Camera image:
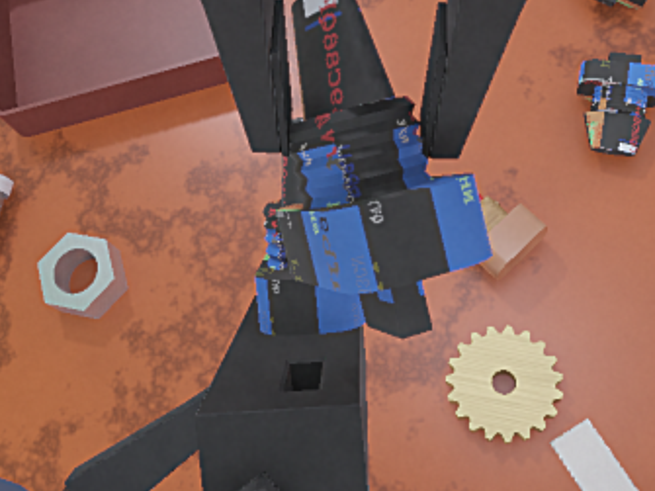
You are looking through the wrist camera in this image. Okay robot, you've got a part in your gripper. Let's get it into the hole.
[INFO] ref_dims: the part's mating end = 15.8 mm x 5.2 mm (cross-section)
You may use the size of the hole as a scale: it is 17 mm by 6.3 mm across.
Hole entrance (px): (303, 373)
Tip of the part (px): (398, 328)
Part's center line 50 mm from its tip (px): (324, 20)
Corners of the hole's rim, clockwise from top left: (289, 360), (322, 358), (318, 388), (281, 390)
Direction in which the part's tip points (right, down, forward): [0.23, 0.97, 0.03]
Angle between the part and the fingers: 62 deg
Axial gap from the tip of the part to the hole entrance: 11.8 mm
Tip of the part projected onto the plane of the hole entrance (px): (404, 400)

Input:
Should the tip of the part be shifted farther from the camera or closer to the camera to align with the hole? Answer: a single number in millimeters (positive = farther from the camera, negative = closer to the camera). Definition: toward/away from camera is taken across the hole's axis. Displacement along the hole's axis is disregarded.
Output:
17.7

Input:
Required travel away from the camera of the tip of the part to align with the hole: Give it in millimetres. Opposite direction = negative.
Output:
17.7

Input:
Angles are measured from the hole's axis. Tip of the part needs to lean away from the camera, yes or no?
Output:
Yes

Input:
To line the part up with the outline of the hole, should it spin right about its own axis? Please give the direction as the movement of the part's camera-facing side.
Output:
No

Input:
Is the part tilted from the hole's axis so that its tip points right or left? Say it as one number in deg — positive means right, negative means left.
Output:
8

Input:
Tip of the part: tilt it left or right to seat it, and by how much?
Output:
Left by 8°

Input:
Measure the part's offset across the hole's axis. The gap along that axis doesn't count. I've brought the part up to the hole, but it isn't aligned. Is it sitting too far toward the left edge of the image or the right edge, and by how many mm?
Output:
The right edge, 16.6 mm

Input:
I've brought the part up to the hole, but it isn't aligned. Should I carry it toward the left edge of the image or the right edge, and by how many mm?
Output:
The left edge, 16.6 mm

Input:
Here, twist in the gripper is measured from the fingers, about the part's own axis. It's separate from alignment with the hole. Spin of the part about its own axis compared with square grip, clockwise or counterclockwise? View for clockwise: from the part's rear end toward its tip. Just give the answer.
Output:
Counterclockwise

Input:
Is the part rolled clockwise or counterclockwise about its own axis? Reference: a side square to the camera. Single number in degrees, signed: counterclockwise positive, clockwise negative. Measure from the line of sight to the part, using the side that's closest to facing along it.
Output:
19
